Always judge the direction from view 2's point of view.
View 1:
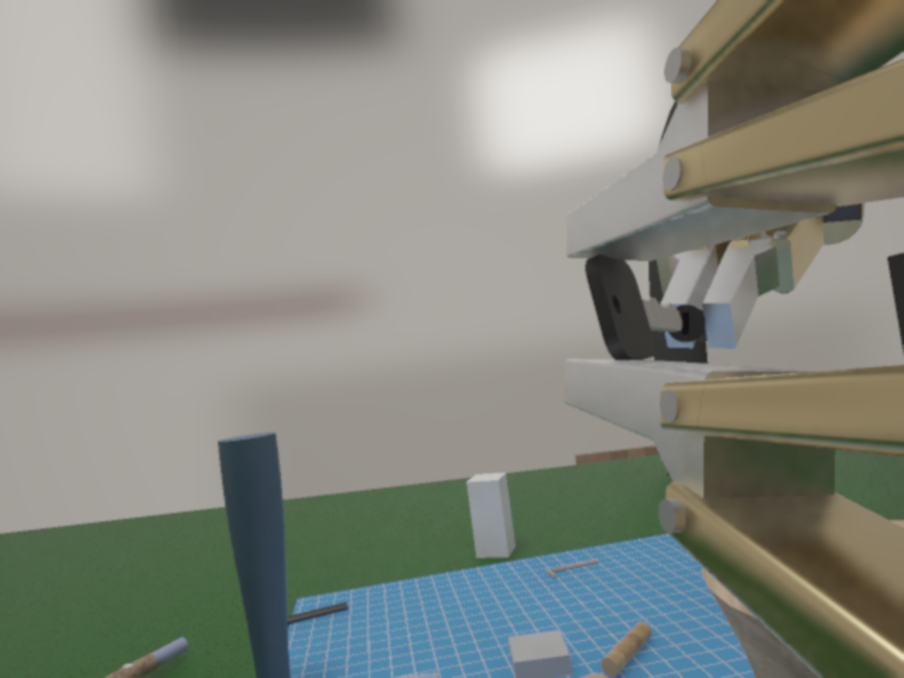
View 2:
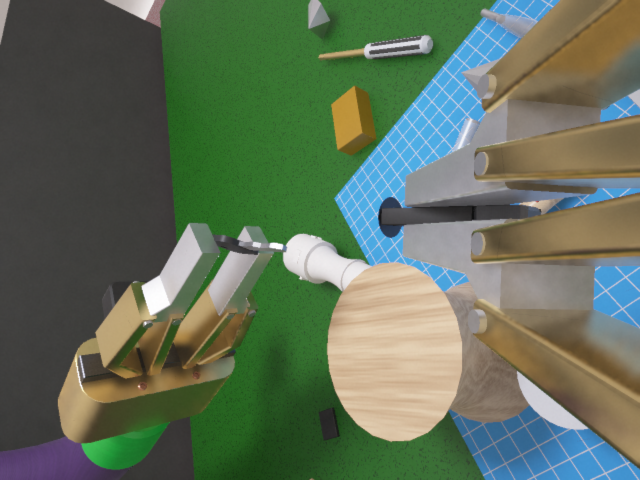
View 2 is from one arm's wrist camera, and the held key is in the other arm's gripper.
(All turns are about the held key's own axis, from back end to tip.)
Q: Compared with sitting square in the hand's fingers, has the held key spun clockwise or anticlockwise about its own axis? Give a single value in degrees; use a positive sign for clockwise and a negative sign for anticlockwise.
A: 17
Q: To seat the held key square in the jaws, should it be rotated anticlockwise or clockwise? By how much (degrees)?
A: 17° anticlockwise
